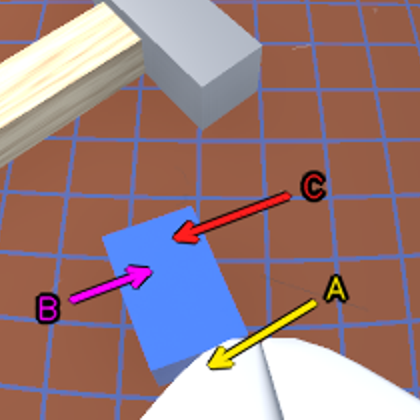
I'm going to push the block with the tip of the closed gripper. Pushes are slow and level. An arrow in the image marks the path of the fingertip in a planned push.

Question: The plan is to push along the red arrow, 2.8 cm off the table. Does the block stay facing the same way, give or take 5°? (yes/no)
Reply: no

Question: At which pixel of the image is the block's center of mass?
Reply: [174, 300]

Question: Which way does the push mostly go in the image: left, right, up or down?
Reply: left
